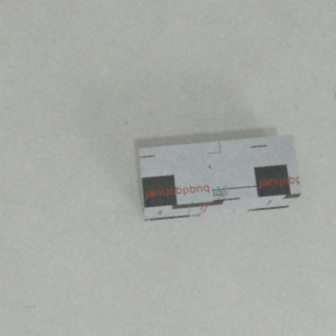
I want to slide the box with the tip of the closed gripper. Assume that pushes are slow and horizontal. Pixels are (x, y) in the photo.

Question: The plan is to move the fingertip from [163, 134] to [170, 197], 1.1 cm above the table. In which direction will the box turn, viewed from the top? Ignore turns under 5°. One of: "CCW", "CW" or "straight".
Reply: CCW

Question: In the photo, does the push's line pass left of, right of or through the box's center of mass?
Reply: Left of it

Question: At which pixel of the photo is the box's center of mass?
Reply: [216, 179]

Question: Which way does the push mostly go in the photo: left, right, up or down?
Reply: down
